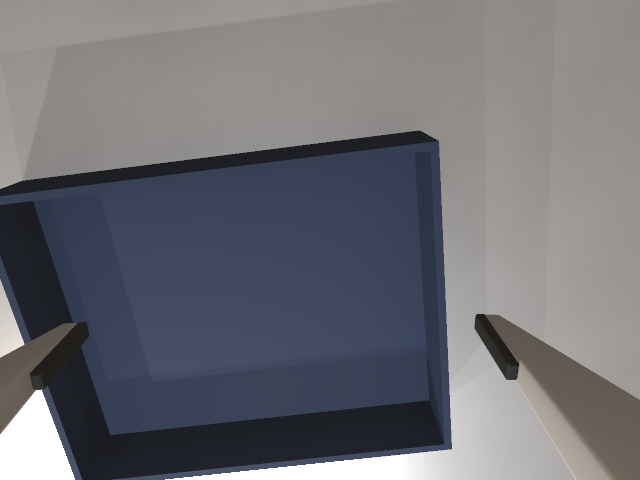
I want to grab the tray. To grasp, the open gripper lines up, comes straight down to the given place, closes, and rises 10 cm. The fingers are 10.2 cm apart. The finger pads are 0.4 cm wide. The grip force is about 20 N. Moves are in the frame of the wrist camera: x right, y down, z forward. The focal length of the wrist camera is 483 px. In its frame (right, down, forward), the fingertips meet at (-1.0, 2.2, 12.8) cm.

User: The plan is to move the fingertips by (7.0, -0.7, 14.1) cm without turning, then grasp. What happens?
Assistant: It's held firmly, and lifts cleanly.

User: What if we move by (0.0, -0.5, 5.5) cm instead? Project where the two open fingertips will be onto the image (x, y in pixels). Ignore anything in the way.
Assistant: (158, 288) and (428, 282)

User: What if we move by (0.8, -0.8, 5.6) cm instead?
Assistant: (179, 280) and (447, 274)

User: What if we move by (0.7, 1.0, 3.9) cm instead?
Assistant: (161, 338) and (457, 332)

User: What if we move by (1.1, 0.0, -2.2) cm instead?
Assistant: (91, 347) and (556, 337)

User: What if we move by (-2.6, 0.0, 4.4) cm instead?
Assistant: (75, 305) and (361, 300)

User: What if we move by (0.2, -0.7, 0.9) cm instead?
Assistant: (109, 296) and (470, 289)
